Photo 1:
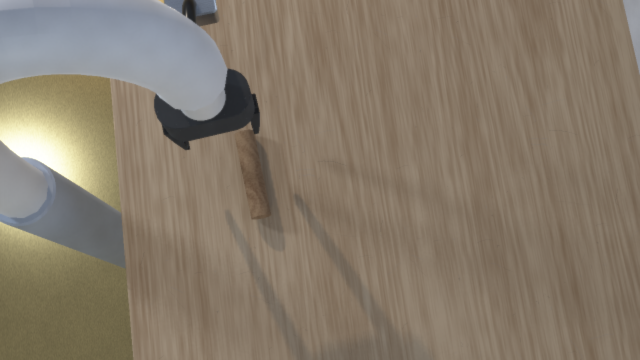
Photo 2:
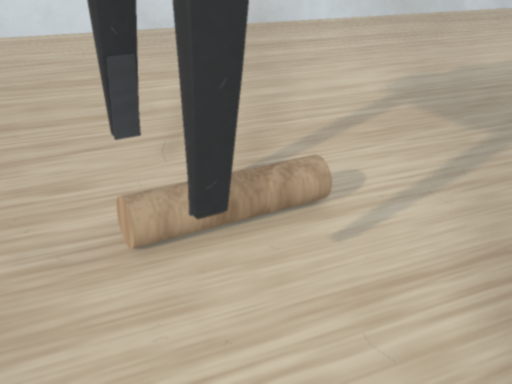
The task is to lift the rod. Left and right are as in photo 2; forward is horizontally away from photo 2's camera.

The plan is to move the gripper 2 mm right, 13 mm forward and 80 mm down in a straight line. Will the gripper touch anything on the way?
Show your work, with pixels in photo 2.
Path of the gripper's tip: (161, 169) to (178, 303)
Height above the table: 49 mm to -31 mm
After 51 mm, a finger hits the table at (129, 223).
Answer: Yes
